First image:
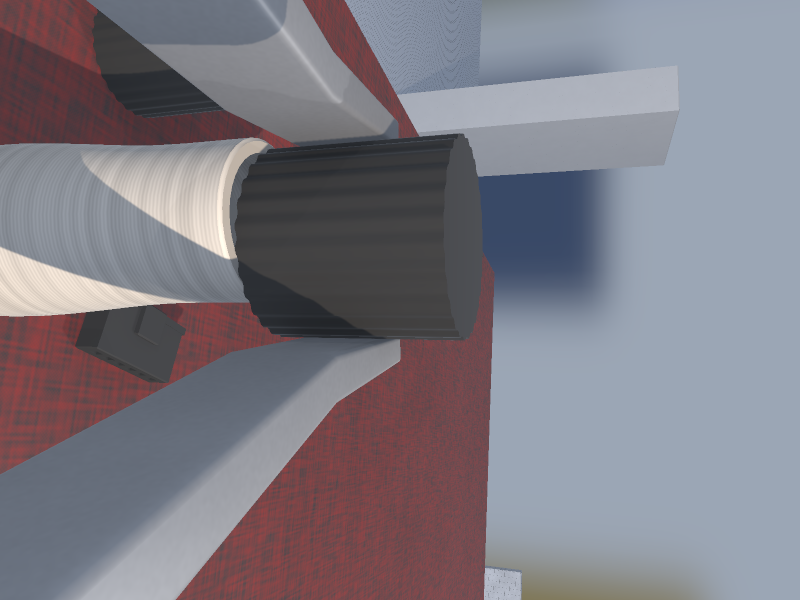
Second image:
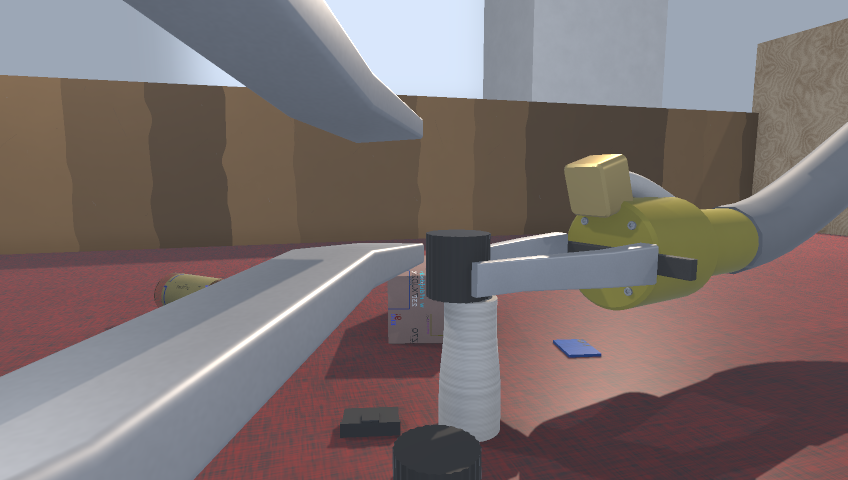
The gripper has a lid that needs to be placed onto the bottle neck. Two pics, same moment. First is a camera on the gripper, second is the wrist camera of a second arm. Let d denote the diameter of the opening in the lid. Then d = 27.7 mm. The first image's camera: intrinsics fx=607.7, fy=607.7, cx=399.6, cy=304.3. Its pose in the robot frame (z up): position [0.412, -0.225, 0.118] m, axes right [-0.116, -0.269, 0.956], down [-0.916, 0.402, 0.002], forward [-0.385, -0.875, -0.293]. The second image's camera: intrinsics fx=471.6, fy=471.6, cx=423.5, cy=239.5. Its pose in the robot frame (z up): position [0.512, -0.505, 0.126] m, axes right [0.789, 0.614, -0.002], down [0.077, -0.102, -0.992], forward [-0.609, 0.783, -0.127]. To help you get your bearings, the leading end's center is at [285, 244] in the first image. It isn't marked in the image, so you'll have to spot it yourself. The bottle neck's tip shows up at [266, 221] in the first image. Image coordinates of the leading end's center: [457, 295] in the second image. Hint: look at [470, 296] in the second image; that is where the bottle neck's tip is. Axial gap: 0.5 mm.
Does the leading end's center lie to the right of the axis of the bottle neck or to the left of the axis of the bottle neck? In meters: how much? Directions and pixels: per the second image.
Left, 0.0064 m
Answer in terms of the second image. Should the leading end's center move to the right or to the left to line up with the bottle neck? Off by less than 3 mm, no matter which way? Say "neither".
Right
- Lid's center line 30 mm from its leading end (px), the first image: [459, 238]
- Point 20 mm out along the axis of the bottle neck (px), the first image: [384, 216]
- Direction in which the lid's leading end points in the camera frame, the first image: [-0.96, 0.00, 0.29]
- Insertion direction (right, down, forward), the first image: [-0.96, 0.00, 0.29]
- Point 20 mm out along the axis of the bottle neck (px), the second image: [471, 256]
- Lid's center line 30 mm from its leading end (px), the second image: [458, 235]
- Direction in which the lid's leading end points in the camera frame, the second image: [0.00, 0.99, 0.13]
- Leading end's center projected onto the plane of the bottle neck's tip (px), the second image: [457, 296]
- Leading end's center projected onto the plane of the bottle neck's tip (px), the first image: [283, 244]
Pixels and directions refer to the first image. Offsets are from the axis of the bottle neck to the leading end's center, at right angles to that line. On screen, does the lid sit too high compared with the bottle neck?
No
